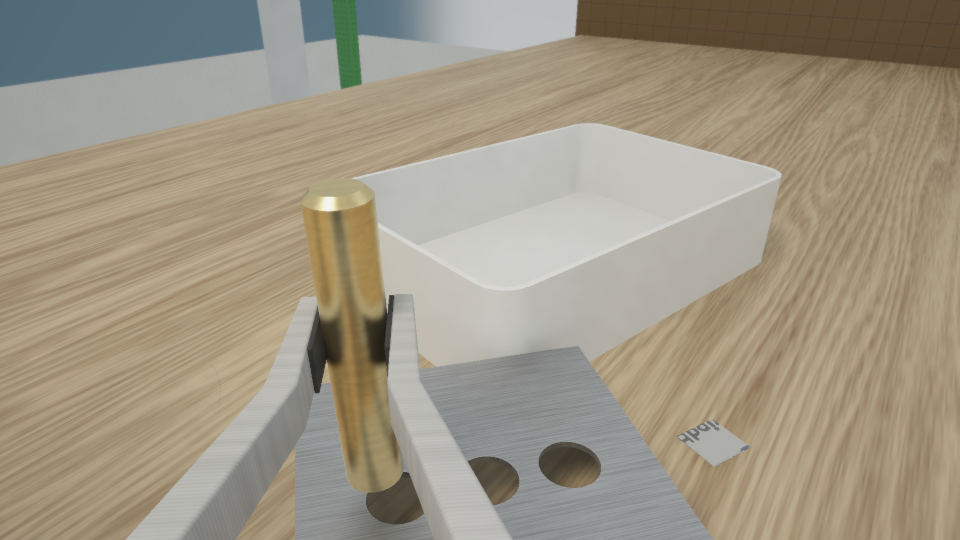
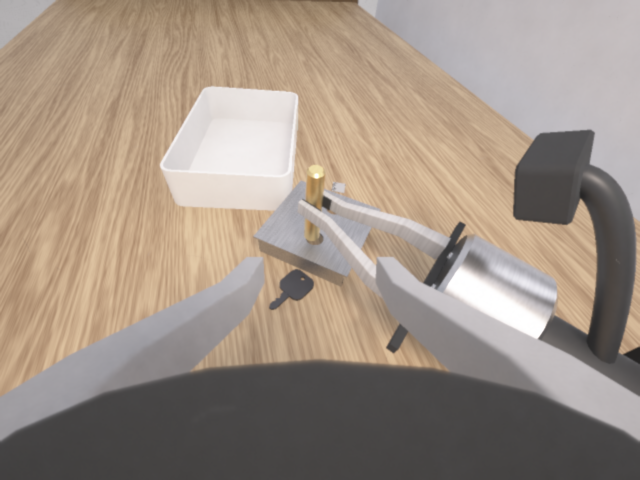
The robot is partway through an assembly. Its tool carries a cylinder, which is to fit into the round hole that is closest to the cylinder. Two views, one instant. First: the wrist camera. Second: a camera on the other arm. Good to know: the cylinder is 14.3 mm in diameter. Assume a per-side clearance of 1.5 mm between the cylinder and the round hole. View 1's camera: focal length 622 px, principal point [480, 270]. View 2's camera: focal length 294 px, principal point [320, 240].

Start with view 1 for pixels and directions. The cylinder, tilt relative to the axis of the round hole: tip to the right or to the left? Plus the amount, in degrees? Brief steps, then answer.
Tip at [375, 475]
50 mm back along its center line: [352, 308]
If it were straight, that would be at [359, 306]
The difference has a component of 6.2 px to the left
At about 4.73 px/mm, that's 6.2 / 4.73 = 1.3 mm
Its top leans asin(1.3 / 50) = 1° that way, so its tip points to the right
Answer: right, 1°
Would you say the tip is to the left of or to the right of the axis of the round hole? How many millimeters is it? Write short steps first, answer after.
Tip at [375, 475], round hole at [399, 497]
Gap along the axis ≈ 7.8 mm
Pushed straight in, it lands at [377, 497]
Its miss has a component of 21.6 px to the left
Scale that way ≈ 3.92 px/mm
Offset = 21.6 / 3.92 = 5.5 mm
Answer: left, 5.5 mm
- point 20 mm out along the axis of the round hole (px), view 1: [395, 438]
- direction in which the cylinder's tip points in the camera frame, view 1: [0.02, 0.88, 0.48]
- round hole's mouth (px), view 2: [314, 238]
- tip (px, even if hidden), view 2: [311, 236]
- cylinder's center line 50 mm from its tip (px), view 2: [314, 197]
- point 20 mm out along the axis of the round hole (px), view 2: [316, 224]
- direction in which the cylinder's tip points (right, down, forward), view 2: [-0.06, 0.62, 0.78]
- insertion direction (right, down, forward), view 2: [-0.07, 0.64, 0.76]
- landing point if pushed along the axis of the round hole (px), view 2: [311, 241]
